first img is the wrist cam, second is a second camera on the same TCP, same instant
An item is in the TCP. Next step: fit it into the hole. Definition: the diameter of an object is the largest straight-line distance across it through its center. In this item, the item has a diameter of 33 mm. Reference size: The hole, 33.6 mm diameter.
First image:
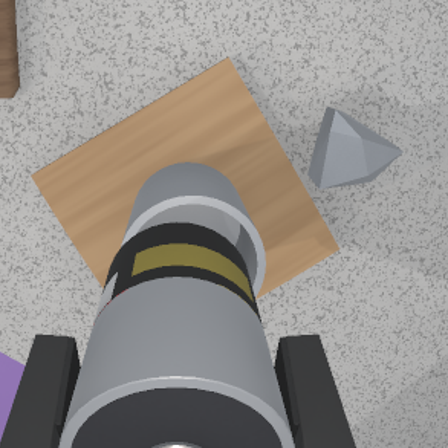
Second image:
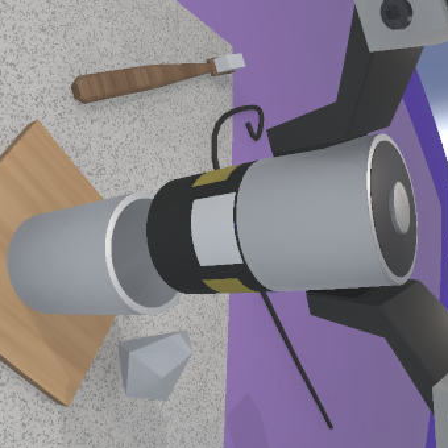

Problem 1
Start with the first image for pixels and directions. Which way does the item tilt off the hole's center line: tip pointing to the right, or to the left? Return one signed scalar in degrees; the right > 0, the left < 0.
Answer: 1
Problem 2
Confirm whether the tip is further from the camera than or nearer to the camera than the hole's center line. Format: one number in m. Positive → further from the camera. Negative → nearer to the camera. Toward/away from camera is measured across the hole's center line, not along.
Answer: -0.0004
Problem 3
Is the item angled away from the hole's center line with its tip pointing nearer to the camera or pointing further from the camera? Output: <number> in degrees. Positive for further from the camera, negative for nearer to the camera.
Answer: -4
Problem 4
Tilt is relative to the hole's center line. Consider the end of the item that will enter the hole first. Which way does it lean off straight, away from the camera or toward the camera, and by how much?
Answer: Toward the camera, 4°
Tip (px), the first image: [178, 287]
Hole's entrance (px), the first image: [192, 266]
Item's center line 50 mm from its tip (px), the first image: [177, 423]
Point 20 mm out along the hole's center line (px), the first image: [194, 296]
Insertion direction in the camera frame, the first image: [0.00, -0.02, 1.00]
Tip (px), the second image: [188, 235]
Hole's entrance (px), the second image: [151, 252]
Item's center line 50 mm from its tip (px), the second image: [351, 214]
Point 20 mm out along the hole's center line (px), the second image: [204, 246]
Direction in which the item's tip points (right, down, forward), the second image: [-0.74, 0.13, 0.66]
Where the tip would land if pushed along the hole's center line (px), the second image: [148, 241]
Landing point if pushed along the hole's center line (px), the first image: [178, 266]
